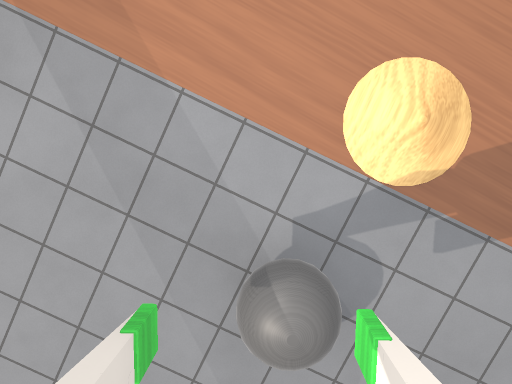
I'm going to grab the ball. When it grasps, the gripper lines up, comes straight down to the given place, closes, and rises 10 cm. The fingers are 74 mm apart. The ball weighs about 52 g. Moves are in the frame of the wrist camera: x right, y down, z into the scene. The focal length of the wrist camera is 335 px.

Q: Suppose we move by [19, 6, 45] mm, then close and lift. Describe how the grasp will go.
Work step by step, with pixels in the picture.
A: Open fingertips: [219, 304] and [365, 307]
Their height above the table: 33 mm
Way in: clear.
The fingers overlap it by 22 mm from their tips.
Width at the pads: 52 mm
Once gripped, the pads press on it about 10° from head-on.
Weight: about 52 g
Center of mass: [288, 311], 6 mm horizontally from the middle of where it's gripped
The pads can hold that.
Answer: It's held firmly, and lifts cleanly.
